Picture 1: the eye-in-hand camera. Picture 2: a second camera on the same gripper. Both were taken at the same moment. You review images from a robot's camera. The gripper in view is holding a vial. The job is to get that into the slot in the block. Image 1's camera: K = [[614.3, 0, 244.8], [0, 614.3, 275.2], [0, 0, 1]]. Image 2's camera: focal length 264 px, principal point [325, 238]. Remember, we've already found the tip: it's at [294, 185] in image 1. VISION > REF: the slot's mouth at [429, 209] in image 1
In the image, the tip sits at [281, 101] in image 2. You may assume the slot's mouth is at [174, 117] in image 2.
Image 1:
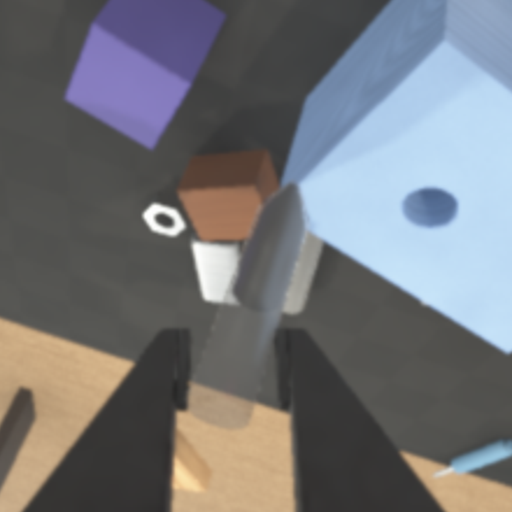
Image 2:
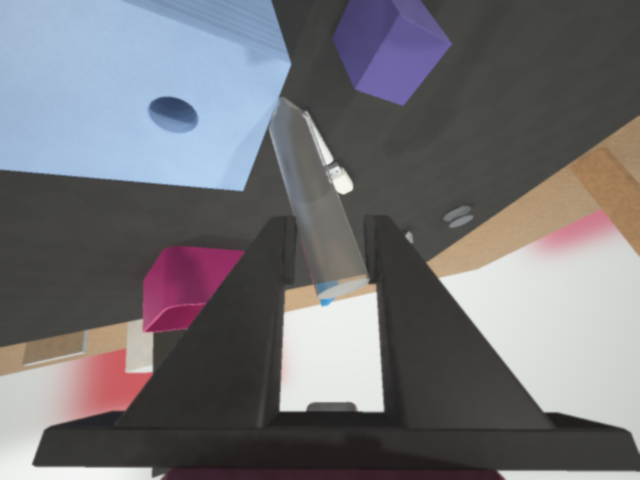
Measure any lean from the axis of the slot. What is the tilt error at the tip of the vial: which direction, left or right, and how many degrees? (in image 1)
Right, 2.4°
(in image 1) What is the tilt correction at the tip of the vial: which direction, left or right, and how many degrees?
Left, 2.4°
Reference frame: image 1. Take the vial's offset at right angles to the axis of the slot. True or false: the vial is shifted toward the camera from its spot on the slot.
True
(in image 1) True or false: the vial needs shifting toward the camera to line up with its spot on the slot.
False
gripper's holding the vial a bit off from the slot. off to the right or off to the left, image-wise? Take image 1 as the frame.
to the left
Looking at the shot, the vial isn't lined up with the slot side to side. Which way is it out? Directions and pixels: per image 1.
Left
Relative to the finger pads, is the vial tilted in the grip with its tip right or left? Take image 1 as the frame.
right
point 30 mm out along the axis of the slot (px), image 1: [422, 297]
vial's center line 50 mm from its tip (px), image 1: [243, 335]
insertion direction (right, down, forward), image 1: [0.23, -0.76, 0.61]
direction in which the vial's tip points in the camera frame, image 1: [0.27, -0.75, 0.60]
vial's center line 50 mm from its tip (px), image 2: [322, 223]
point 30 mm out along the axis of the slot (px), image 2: [177, 189]
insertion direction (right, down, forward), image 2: [-0.25, -0.88, 0.39]
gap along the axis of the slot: 1.2 mm
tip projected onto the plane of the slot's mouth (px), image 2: [281, 99]
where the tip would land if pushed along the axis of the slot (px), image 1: [294, 182]
